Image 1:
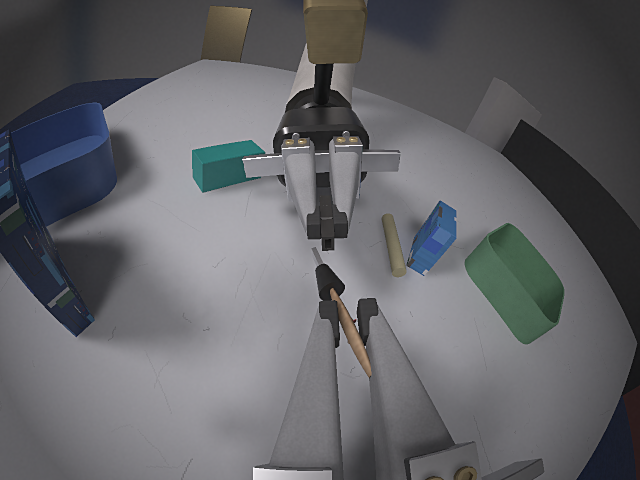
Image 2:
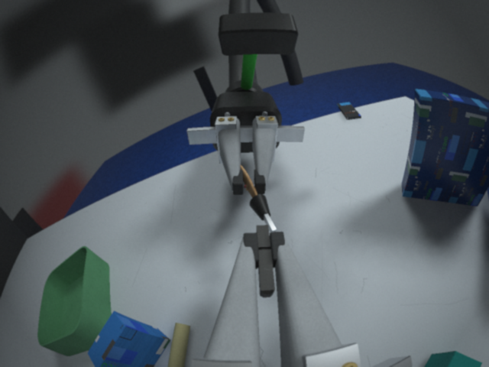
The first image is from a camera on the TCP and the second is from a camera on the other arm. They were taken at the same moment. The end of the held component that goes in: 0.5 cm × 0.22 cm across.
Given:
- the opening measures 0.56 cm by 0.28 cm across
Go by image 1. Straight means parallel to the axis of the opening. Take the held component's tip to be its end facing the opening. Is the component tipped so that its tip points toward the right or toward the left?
Its tip points toward the left.
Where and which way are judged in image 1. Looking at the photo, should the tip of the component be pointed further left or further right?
It should be pointed further right.
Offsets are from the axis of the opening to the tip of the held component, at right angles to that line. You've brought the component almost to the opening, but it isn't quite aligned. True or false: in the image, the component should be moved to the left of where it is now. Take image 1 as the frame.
False
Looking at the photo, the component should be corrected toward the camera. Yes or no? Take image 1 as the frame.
Yes
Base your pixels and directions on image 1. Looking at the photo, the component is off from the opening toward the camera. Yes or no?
No
